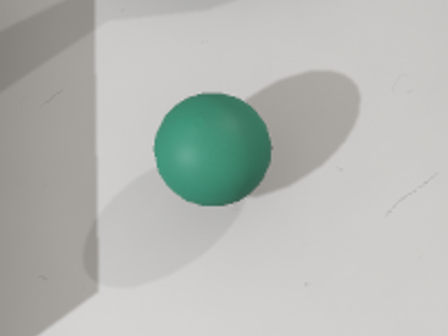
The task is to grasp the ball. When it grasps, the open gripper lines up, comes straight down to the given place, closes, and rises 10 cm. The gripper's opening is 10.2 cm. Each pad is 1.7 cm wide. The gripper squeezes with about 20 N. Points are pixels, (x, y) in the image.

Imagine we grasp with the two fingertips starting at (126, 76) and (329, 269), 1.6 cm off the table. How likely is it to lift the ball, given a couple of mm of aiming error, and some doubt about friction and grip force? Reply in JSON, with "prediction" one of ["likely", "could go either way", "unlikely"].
{"prediction": "likely"}
